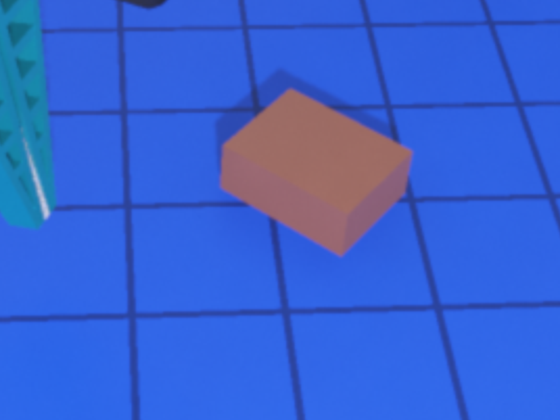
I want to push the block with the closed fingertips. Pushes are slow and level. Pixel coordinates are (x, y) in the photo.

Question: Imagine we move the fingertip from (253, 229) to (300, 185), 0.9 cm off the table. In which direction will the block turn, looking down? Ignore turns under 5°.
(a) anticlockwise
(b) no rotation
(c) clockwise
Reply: b
